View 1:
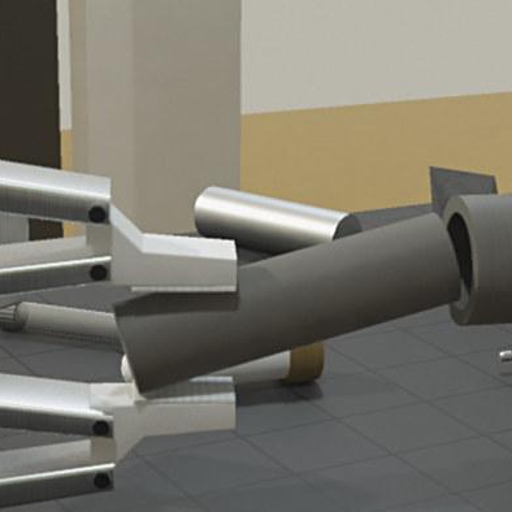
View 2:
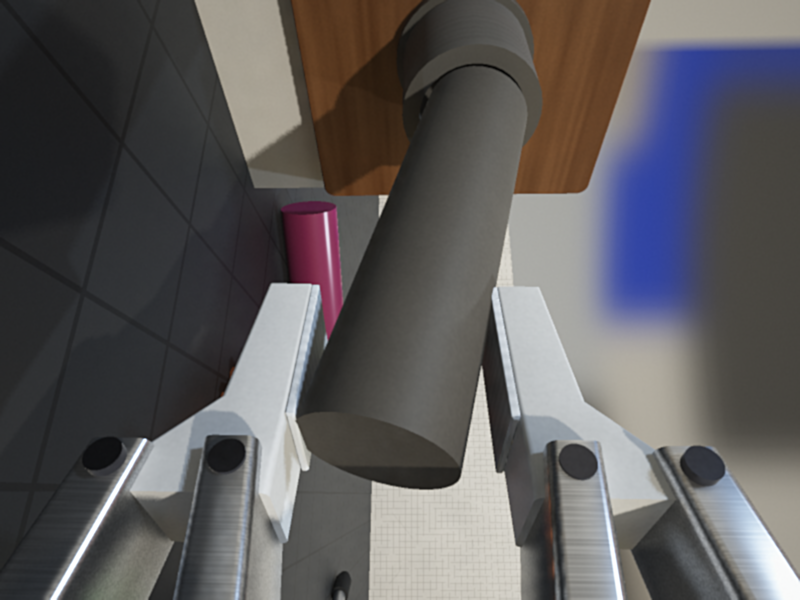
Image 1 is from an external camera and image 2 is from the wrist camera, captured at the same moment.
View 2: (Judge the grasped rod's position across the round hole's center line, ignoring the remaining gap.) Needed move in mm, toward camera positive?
-1 mm
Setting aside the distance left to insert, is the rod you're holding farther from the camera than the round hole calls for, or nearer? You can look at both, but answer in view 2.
Nearer
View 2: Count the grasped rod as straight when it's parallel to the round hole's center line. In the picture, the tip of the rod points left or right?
right
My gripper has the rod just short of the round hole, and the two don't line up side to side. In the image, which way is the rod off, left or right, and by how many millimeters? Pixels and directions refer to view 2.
Right, 1 mm
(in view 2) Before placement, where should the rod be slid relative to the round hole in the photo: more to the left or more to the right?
It should be slid more to the left.
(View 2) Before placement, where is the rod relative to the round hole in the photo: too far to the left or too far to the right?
It's too far to the right.
